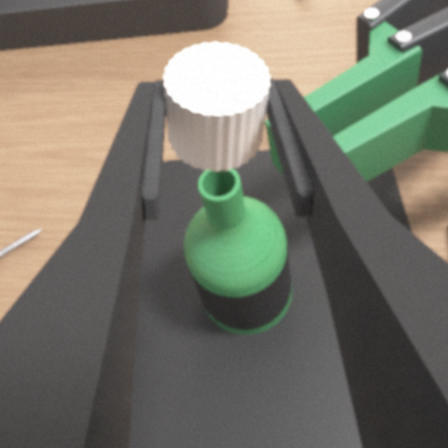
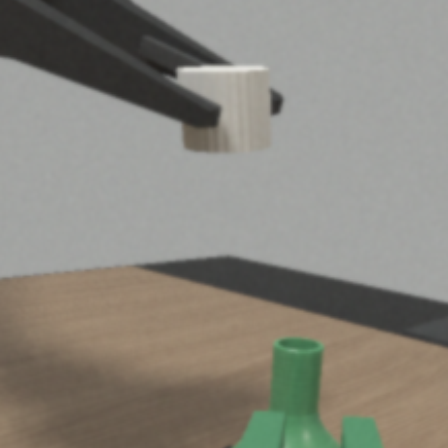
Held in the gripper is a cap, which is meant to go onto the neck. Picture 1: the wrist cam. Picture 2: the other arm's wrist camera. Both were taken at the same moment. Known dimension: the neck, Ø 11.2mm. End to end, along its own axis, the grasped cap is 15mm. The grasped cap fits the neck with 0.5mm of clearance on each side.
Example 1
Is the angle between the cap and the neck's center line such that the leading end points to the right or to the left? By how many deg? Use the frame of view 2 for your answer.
right, 5°

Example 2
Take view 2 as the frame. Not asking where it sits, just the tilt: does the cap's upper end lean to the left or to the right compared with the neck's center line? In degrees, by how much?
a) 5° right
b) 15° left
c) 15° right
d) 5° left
d

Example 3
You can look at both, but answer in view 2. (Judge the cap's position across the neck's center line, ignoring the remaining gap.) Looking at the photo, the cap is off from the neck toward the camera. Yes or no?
No

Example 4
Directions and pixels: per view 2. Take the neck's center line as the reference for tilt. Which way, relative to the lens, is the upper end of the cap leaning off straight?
Toward the lens

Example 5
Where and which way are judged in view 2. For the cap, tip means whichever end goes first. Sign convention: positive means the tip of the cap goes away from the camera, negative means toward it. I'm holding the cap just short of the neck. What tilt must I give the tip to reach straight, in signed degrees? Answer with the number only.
-8

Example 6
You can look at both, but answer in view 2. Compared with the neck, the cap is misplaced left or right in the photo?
Left

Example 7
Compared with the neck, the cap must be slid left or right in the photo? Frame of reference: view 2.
Right
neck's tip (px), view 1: (218, 182)
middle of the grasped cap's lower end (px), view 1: (215, 133)
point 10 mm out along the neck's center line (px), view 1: (212, 159)
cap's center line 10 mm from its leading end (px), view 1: (216, 96)
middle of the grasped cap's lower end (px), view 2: (227, 146)
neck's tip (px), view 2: (298, 343)
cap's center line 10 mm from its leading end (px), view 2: (224, 94)
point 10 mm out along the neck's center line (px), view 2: (301, 299)
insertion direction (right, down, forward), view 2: [-0.08, 0.95, 0.30]
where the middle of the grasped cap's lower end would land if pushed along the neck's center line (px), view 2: (221, 332)
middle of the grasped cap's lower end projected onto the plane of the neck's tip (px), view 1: (240, 239)

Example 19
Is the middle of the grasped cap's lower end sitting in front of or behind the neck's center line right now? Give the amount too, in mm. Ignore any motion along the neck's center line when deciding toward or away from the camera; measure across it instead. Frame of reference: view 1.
in front, 18 mm
